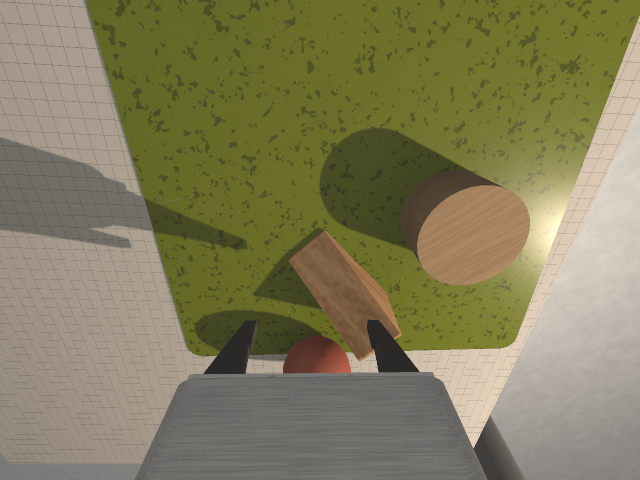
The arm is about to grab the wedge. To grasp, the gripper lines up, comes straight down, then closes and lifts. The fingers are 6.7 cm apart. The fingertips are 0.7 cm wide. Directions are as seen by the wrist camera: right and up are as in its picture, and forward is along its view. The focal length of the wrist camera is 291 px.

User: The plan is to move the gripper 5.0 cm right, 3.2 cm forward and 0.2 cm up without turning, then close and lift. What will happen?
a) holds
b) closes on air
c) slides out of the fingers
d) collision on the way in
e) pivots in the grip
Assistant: d

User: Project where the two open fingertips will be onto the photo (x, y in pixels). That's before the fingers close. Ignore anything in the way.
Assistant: [337, 308] and [429, 308]

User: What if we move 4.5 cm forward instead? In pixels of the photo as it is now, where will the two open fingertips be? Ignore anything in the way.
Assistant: [270, 307] and [357, 306]

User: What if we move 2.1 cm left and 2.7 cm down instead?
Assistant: [222, 369] and [333, 368]

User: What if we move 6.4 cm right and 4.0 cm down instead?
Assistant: [362, 390] and [471, 389]

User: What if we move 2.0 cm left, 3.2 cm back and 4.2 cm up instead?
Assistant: [203, 258] and [337, 258]

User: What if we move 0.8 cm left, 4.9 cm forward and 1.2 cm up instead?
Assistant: [259, 290] and [346, 289]

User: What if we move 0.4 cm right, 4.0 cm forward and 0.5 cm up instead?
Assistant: [274, 302] and [363, 302]

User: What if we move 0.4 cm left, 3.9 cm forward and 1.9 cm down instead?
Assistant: [263, 334] and [353, 334]
